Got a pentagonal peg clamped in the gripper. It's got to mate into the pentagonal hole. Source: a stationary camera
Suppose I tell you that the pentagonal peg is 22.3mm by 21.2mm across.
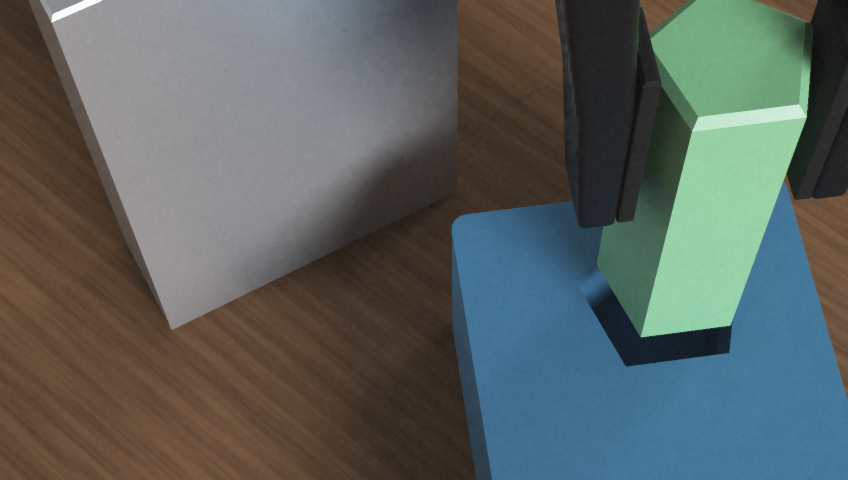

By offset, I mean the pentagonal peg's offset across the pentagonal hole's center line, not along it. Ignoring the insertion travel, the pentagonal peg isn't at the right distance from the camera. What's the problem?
It's too far from the camera.
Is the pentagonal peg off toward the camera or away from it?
away
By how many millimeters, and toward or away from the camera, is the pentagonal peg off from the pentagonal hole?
0.9 mm away from the camera.
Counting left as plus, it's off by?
-0.7 mm
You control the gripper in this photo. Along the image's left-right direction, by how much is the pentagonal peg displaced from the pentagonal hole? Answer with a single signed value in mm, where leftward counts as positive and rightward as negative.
-0.7 mm
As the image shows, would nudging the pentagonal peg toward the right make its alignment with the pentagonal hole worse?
Yes
